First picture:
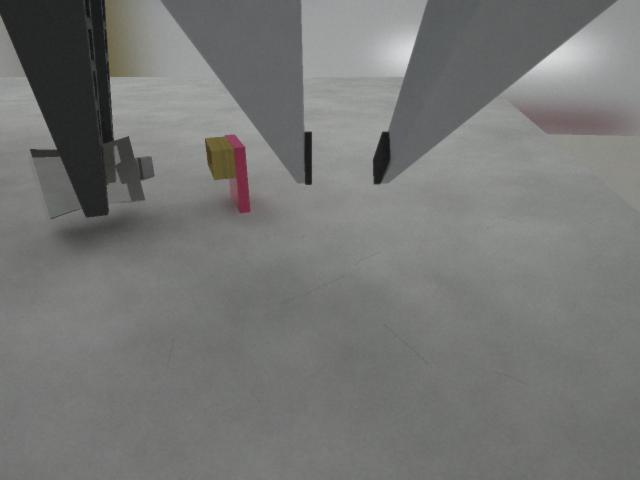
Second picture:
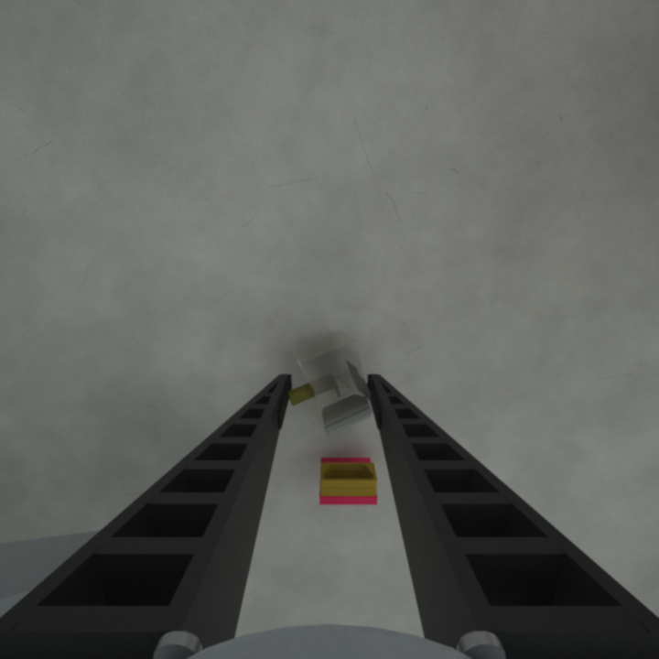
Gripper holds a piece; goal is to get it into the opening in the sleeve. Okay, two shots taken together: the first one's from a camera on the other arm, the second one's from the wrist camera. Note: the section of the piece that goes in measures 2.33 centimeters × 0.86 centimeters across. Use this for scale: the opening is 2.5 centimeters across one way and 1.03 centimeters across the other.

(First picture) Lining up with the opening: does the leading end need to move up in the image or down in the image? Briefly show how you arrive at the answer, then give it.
Leading end at [147, 168], opening at [209, 158]
Gap along the axis ≈ 26.2 mm
Pushed straight in, it lands at [209, 162]
Its miss has a component of 4.4 px down in the image
Scale that way ≈ 2.31 px/mm
Offset = 4.4 / 2.31 = 1.9 mm
Answer: up
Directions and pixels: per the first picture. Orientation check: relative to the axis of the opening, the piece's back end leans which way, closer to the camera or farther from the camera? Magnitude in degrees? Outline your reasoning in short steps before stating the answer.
If it were straight, the piece would be seen about 93° from end-on
It's seen about 76° from end-on
Its back end leans 93 - 76 = 17° closer to the camera, so its leading end points farther from the camera
Answer: 17° closer
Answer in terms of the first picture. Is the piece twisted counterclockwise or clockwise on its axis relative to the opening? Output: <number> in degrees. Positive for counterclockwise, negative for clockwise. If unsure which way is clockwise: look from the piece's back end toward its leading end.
18
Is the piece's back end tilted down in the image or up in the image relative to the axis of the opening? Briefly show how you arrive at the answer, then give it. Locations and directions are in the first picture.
Leading end at [147, 168]
30 mm back along its center line: [70, 181]
If it were straight, that would be at [70, 175]
The difference has a component of 5.5 px down in the image
At about 2.55 px/mm, that's 5.5 / 2.55 = 2.2 mm
Its back end leans asin(2.2 / 30) = 4° that way, so its leading end points up in the image
Answer: down
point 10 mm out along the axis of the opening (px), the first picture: [185, 160]
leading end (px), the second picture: [347, 422]
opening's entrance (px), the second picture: [347, 471]
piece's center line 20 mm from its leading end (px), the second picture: [335, 386]
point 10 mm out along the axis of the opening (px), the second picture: [348, 453]
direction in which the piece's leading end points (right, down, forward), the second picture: [0.29, 0.92, 0.25]
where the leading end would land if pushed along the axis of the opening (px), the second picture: [346, 468]
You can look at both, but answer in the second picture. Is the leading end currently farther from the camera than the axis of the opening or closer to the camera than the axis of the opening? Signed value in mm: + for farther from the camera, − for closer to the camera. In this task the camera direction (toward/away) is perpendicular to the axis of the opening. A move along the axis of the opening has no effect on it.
1.8
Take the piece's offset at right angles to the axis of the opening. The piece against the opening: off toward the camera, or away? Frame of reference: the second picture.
away
